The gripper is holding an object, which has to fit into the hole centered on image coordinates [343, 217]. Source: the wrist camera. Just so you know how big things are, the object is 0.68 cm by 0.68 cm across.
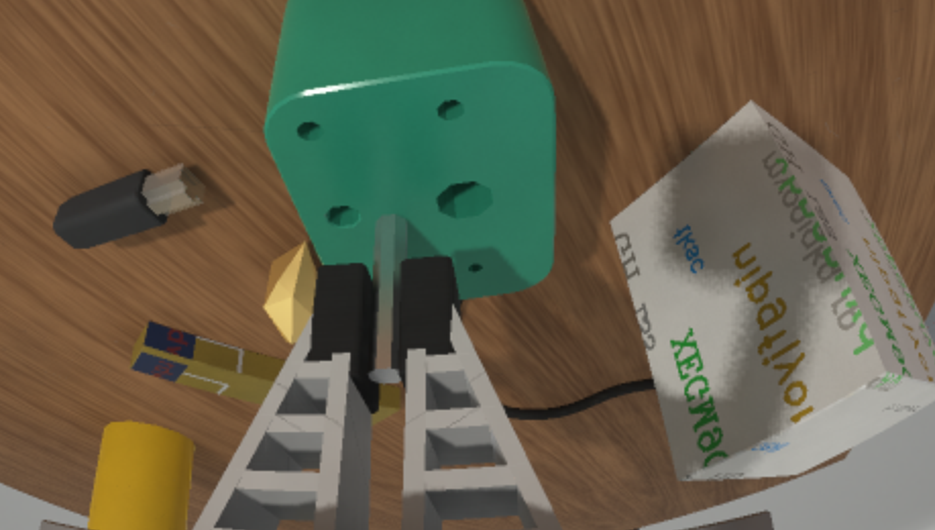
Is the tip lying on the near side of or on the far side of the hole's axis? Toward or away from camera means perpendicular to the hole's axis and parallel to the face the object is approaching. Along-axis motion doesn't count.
Far side
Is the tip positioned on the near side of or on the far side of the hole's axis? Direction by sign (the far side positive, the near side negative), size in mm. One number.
2.0
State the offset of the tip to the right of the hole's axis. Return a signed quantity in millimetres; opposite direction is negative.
10.8
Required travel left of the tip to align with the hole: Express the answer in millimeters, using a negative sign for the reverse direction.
10.8
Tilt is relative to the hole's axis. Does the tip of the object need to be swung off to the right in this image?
No.
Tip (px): (391, 224)
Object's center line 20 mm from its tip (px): (389, 300)
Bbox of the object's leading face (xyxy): [376, 214, 407, 233]
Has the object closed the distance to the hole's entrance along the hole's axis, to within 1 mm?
Yes
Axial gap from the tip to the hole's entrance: 0.4 mm
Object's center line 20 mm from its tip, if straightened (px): (394, 301)
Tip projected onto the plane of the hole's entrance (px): (391, 223)
